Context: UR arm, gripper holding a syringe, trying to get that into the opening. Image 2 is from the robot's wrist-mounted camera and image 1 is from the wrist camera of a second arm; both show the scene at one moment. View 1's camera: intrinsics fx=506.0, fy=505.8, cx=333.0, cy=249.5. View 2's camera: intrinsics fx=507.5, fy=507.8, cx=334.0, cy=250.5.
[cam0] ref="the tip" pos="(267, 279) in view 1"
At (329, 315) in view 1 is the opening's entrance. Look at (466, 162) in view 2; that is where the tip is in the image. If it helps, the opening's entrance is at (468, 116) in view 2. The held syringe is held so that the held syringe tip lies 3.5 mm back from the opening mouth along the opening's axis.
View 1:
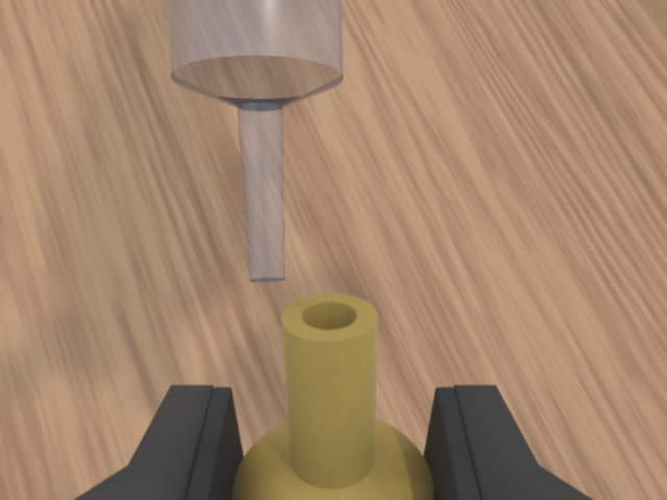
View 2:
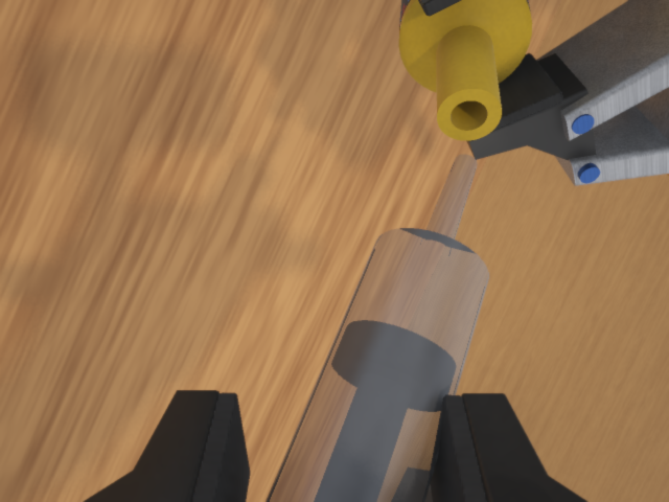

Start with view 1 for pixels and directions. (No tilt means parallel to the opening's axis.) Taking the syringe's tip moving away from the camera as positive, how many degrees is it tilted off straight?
-17.5°

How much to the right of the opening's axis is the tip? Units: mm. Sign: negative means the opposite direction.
-7.2

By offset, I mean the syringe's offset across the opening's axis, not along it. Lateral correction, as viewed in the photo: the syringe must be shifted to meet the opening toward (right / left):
Right

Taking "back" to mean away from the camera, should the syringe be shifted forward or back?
forward

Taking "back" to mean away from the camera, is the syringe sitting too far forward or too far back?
too far back
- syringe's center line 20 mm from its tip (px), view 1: (260, 109)
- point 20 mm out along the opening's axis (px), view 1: (325, 144)
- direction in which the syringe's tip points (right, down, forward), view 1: [0.03, 1.00, 0.08]
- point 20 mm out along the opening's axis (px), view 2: (474, 195)
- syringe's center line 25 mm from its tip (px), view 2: (426, 272)
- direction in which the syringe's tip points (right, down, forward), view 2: [0.38, -0.81, 0.45]
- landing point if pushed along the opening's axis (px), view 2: (465, 149)
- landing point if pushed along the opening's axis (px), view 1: (269, 305)
